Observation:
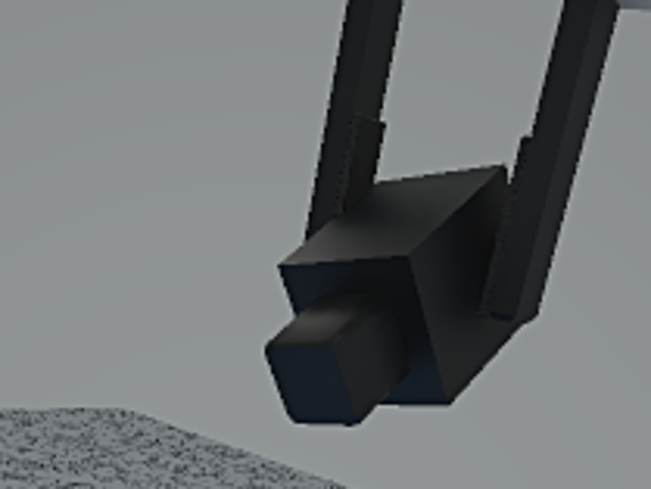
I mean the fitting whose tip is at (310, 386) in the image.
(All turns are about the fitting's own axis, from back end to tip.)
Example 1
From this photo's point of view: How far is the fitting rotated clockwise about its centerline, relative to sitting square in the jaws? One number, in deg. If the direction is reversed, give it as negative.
-15
